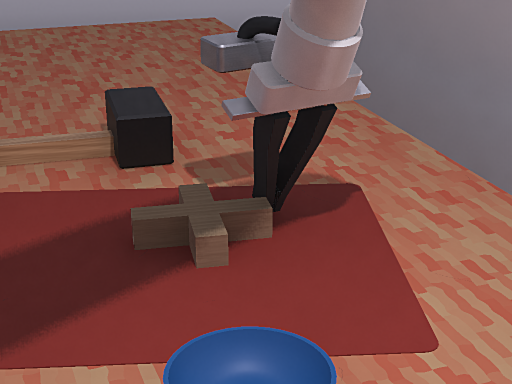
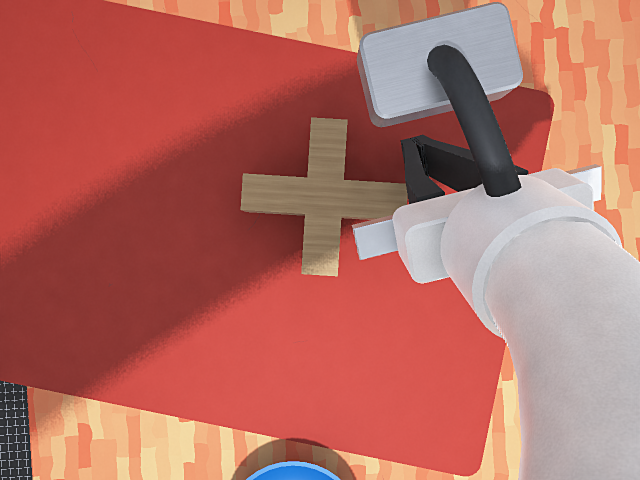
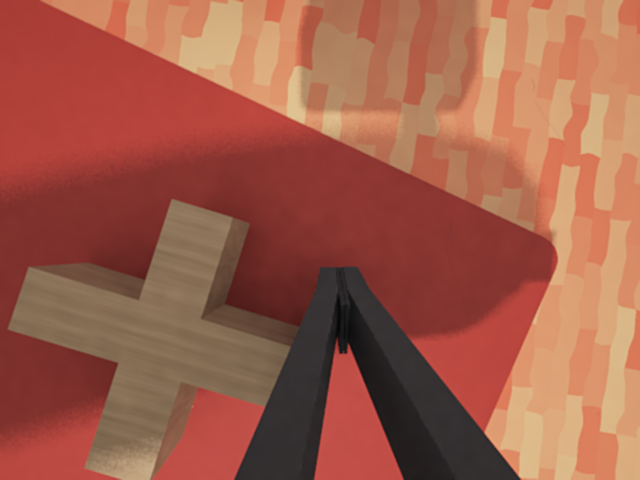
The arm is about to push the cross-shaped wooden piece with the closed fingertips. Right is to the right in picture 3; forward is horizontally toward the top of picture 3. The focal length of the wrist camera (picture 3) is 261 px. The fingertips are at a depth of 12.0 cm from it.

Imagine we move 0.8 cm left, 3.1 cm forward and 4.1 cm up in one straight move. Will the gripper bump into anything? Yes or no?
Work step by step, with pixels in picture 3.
Path of the gripper's tip: (338, 289) to (324, 208)
Height above the table: 1.0 cm to 5.1 cm
Nothing is in the way.
Answer: No
